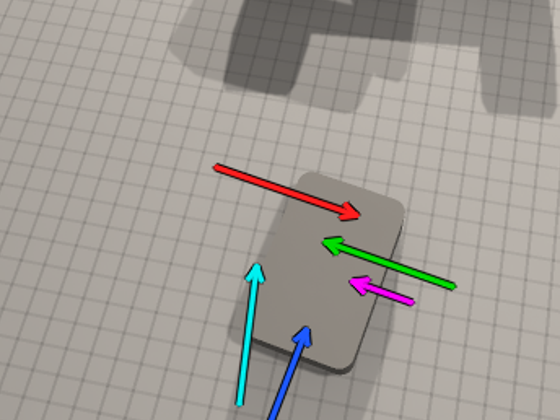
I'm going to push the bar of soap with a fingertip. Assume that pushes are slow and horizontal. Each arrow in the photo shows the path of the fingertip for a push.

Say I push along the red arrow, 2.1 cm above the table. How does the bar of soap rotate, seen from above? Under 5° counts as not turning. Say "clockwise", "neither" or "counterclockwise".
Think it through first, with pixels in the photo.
The push goes from (216, 167) to (356, 215).
In the photo, it goes mostly right.
The center of mass is at (325, 271).
The push's line passes above the center of mass.
Pushing right, above the center of mass, turns it clockwise.
Answer: clockwise
